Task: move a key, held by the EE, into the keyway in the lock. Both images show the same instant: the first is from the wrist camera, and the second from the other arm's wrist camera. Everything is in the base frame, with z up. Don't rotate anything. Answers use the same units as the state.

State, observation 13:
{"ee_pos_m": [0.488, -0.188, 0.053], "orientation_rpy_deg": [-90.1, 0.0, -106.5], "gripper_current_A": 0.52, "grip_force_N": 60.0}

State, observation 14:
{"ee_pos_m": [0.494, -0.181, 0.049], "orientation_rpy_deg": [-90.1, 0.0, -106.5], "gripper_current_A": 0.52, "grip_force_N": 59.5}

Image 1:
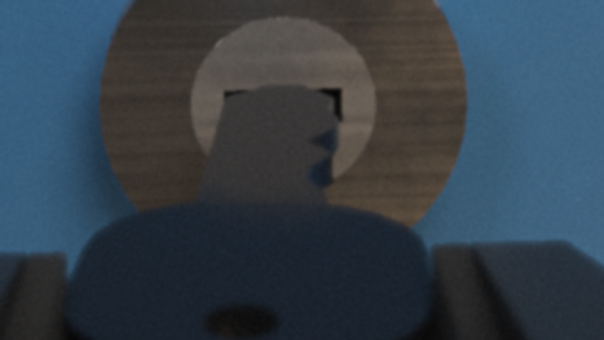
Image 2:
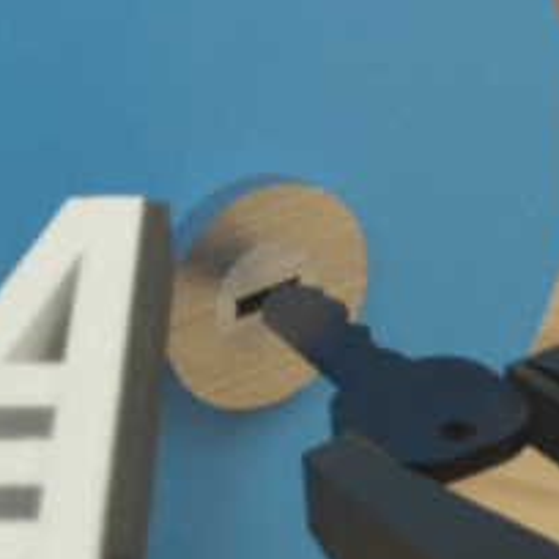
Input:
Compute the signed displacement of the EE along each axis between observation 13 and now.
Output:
[0.006, 0.007, -0.004]
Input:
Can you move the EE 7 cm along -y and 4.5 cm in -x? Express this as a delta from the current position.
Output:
[-0.045, -0.070, 0.000]
